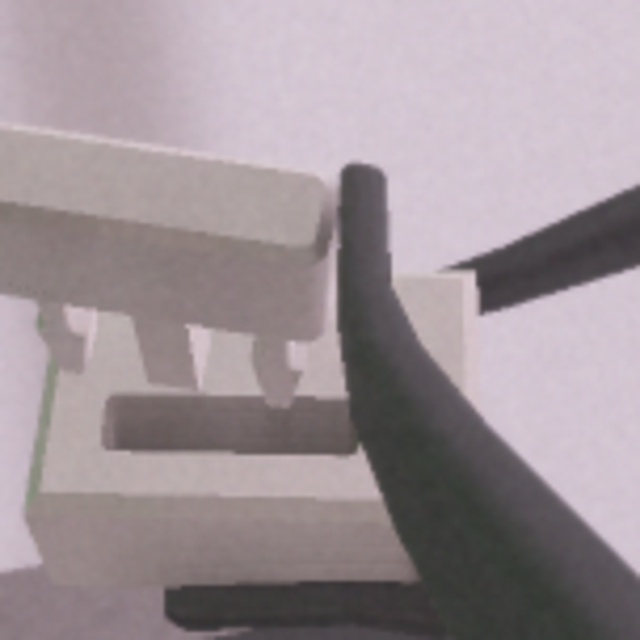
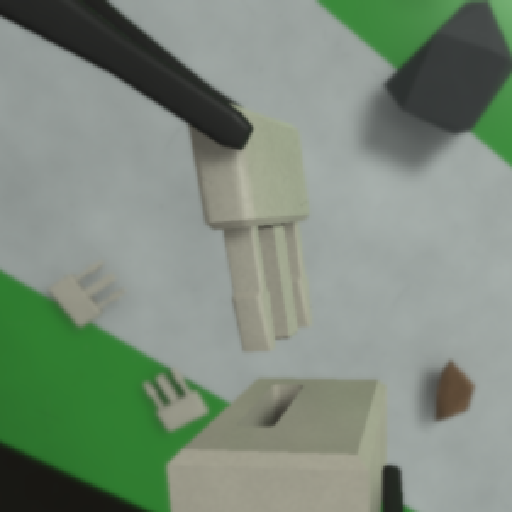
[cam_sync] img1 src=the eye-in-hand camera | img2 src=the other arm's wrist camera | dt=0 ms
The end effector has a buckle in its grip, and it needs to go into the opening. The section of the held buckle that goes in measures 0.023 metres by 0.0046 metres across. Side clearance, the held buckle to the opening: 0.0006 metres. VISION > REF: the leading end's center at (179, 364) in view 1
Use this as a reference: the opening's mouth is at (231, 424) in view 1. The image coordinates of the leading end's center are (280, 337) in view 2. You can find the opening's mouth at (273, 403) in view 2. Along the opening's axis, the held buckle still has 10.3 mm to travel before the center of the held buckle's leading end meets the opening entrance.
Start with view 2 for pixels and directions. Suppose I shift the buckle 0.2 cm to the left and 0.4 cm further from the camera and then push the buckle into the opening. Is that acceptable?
Not yet. That move goes the wrong way. Tilt the buckle's rear end 6 degrees to the right, pivoting on its leading end. Roll it 8 degrees anticlockwise, as seen from its rear end. Shift the buckle 0.2 cm to the left and 0.4 cm nearer to the camera. Then guide it straight in.
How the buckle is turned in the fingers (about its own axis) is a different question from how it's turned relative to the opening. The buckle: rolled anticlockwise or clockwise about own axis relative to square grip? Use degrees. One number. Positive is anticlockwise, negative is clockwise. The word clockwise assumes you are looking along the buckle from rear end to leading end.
-8
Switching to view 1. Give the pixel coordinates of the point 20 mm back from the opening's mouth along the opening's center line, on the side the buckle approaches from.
(216, 318)
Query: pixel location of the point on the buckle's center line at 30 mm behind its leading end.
(149, 208)
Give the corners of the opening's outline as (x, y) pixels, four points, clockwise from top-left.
(106, 392), (361, 397), (360, 456), (98, 450)
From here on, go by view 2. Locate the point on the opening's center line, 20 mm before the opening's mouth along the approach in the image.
(268, 279)
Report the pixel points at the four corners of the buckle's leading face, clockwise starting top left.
(242, 352), (288, 325), (313, 324), (271, 350)
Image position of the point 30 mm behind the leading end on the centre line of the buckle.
(252, 143)
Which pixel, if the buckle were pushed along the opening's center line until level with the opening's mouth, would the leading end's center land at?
(283, 396)
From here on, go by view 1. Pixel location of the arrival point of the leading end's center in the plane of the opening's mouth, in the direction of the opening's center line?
(189, 416)
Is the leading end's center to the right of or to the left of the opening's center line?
Left
